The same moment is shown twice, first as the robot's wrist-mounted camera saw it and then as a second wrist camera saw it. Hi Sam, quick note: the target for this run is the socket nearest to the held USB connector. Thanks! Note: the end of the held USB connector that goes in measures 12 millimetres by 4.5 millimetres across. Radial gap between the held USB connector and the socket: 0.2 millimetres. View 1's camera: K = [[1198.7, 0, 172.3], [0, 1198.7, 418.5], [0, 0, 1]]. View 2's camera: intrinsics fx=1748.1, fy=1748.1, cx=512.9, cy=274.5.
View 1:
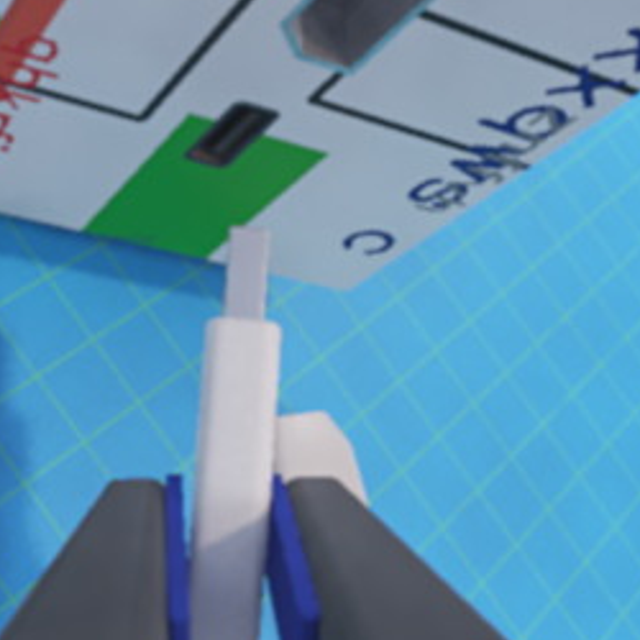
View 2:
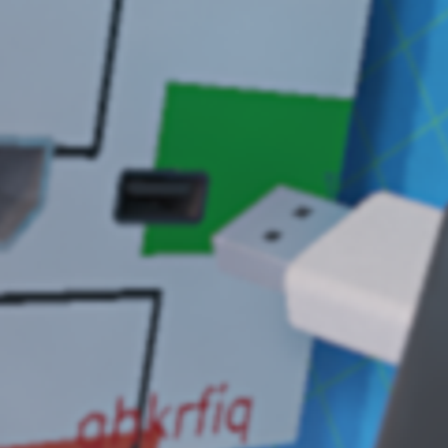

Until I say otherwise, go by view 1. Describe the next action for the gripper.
Swing the held USB connector's rear end 7° to the right and 6° toward the viewer, pivoting on its tip. Twist it 28° clockwise, as seen from its rear end. Shift the held USB connector 1.2 mm to the left and 1.7 mm away from the viewer. Then slide it straight in.

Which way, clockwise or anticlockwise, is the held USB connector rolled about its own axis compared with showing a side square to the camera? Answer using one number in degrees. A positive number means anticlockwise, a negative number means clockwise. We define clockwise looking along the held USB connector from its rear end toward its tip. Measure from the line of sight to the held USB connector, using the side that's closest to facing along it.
-2

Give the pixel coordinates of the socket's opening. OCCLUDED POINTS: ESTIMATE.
(230, 136)

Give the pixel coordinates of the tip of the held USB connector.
(247, 246)

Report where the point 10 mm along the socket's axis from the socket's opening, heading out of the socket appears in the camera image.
(234, 206)

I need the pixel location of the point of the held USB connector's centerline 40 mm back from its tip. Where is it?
(222, 583)

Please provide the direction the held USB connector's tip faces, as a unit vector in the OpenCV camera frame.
[0.08, -0.97, 0.24]

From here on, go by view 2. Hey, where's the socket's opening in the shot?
(162, 197)

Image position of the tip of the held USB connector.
(248, 227)

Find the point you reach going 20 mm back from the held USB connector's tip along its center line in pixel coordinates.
(398, 278)

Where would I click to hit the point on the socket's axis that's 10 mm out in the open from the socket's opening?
(221, 215)

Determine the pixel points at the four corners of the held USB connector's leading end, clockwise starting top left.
(211, 237), (279, 184), (283, 218), (216, 271)

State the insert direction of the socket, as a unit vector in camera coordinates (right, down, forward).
[-0.78, -0.24, 0.57]

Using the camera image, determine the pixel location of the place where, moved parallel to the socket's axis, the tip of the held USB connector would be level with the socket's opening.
(148, 195)

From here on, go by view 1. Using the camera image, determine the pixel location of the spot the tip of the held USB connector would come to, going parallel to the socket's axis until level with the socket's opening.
(240, 127)

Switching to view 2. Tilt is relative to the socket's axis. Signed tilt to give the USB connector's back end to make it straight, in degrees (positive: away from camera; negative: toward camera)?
-9°

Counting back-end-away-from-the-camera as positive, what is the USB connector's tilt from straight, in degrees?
9 degrees
